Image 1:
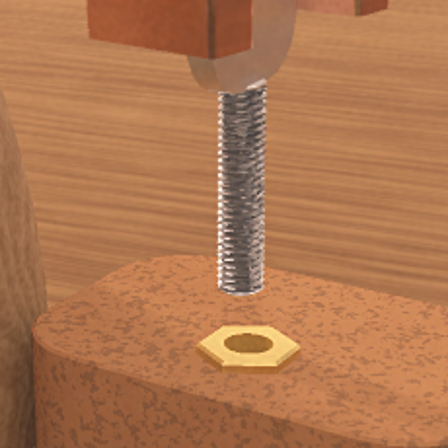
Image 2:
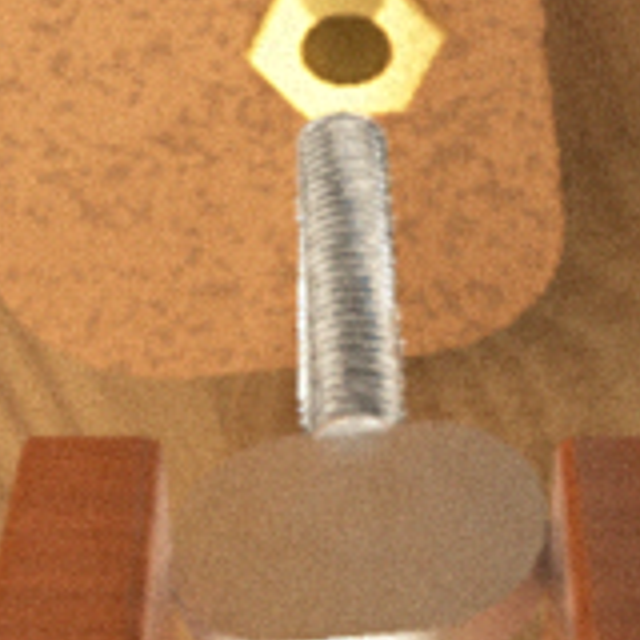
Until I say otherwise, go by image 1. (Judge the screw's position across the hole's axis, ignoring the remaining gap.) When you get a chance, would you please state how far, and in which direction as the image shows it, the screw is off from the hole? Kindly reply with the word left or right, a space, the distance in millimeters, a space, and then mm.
left 1.3 mm

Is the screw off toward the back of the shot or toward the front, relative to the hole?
Toward the back
